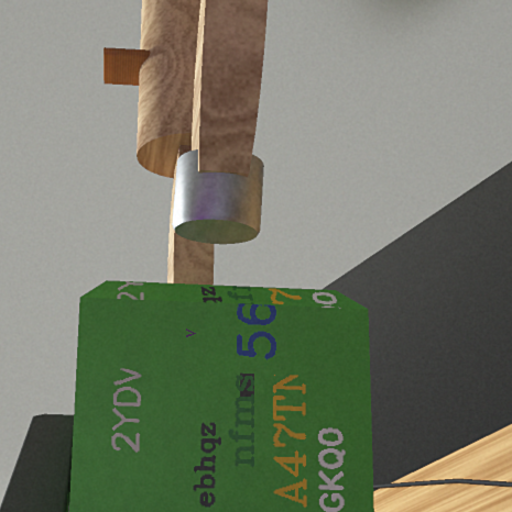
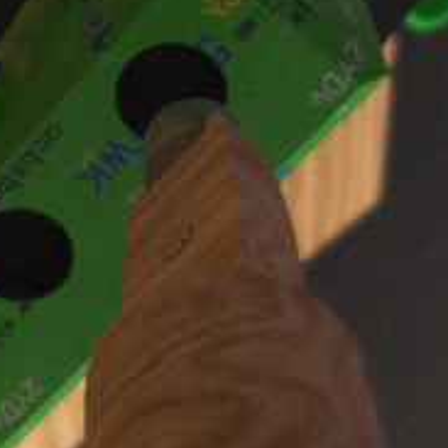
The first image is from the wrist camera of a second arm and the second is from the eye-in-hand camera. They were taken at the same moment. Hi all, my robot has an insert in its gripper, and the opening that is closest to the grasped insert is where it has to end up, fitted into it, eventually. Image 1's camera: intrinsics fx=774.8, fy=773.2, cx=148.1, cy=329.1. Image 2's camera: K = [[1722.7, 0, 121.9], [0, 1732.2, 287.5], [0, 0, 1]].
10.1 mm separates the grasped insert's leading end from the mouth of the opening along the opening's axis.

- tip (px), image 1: (215, 232)
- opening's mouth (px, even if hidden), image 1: (230, 316)
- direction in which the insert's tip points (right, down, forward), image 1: [-0.08, 0.98, -0.17]
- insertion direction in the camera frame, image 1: [-0.03, 0.98, -0.20]
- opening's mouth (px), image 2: (171, 95)
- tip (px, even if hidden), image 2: (194, 145)
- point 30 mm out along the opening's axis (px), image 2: (185, 236)
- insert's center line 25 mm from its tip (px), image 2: (208, 257)
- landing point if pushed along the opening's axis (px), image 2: (189, 102)
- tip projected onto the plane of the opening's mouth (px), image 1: (214, 314)
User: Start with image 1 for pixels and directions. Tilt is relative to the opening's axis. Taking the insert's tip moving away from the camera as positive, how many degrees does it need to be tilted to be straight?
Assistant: -2°
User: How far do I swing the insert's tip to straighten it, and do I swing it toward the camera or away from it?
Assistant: 2°, toward the camera
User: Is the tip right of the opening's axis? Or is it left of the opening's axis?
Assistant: left
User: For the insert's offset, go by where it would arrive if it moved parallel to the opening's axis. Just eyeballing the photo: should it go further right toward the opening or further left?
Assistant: It should go further right.
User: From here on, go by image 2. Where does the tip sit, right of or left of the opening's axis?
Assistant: right
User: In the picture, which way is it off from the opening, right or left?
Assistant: right
